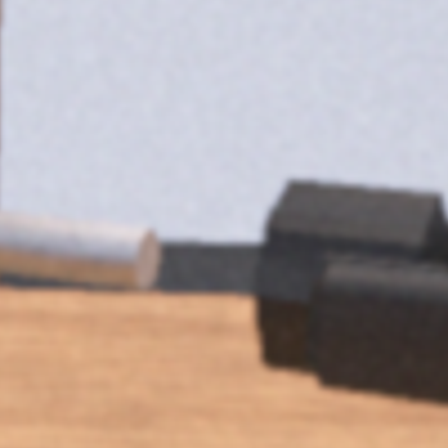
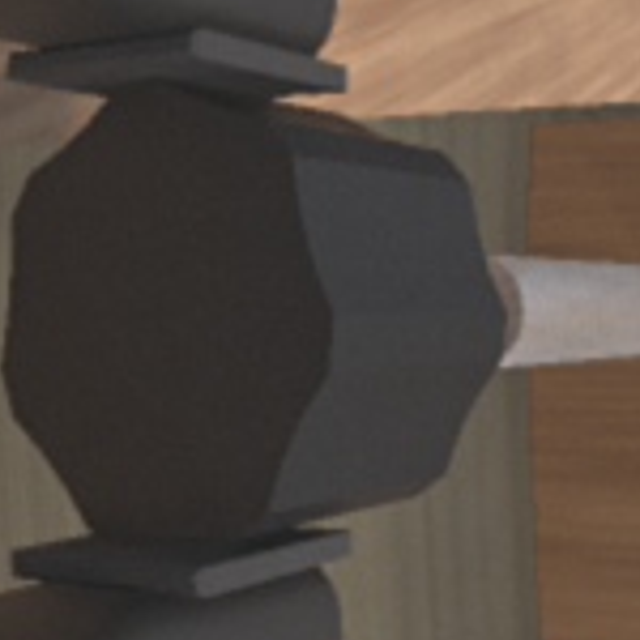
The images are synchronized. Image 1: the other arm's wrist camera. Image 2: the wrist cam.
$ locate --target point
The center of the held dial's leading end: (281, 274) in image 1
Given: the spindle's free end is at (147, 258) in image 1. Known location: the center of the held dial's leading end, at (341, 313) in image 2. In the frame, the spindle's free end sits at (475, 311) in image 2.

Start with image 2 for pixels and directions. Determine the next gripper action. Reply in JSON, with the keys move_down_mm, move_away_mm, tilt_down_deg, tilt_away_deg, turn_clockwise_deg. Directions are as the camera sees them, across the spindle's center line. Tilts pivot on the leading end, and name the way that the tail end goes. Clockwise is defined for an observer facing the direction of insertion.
{"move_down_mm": 0.0, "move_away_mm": 0.1, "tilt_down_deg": 0, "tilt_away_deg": 0, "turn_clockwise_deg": 0}
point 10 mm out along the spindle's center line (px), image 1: (218, 267)
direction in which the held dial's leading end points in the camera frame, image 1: [-0.93, -0.10, 0.34]
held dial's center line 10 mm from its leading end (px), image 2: (250, 315)
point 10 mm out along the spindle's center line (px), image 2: (406, 312)
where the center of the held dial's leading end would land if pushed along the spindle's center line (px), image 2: (476, 312)
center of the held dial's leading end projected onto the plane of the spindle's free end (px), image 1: (148, 258)

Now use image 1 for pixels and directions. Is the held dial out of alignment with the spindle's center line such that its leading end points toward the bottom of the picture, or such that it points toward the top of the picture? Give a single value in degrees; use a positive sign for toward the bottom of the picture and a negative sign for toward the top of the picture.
0
